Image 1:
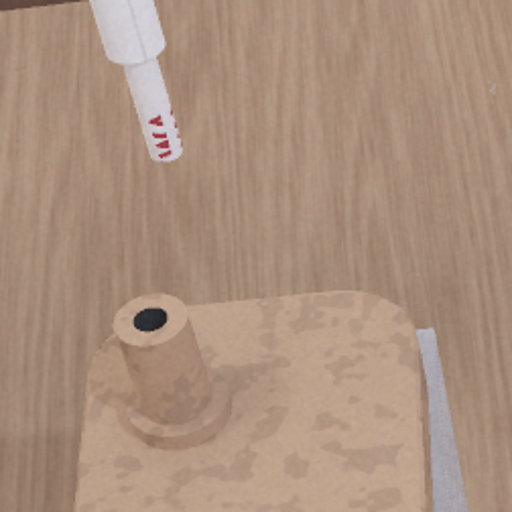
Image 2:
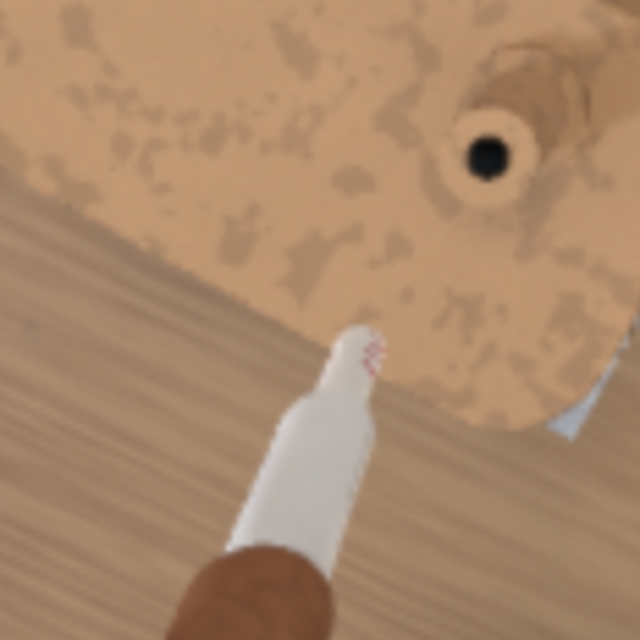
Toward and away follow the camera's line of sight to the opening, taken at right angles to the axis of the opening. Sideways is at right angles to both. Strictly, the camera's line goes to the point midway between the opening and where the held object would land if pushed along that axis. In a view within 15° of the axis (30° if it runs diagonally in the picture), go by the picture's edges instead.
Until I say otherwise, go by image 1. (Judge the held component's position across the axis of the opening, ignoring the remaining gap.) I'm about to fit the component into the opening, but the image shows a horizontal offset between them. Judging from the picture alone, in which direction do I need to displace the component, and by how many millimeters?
Left, 8.0 mm.
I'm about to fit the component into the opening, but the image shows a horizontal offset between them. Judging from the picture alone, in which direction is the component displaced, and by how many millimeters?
Right, 8.0 mm.
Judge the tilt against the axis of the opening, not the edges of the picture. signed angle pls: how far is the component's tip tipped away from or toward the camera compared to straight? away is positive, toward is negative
-8°
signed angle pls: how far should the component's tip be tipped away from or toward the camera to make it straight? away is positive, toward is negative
+8°
